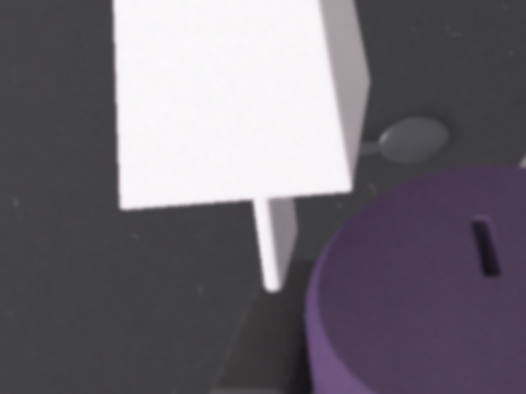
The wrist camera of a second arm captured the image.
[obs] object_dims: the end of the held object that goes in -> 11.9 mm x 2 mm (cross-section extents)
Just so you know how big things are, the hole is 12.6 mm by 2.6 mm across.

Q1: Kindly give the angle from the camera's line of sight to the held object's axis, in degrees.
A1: 52
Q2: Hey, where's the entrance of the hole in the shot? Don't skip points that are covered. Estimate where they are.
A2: [485, 244]
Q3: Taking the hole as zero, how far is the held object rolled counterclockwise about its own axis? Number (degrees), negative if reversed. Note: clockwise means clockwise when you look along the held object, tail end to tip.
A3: -4
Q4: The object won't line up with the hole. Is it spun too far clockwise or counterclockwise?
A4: It's spun 4° too far clockwise.
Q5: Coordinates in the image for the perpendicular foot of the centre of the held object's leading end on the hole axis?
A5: [485, 227]
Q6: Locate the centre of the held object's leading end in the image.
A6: [282, 258]
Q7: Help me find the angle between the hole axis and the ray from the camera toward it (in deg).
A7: 51
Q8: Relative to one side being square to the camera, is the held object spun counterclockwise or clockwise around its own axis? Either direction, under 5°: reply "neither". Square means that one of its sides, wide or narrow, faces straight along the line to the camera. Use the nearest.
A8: clockwise
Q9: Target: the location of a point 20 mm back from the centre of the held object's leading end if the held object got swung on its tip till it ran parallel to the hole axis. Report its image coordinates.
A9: [266, 130]
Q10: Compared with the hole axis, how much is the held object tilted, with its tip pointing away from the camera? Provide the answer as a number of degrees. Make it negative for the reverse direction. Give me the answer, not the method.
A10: 0
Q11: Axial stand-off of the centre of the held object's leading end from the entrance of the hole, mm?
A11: 3 mm
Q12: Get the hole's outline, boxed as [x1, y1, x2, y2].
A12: [471, 217, 501, 275]
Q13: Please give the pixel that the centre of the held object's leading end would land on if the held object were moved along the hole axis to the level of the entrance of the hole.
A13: [285, 276]
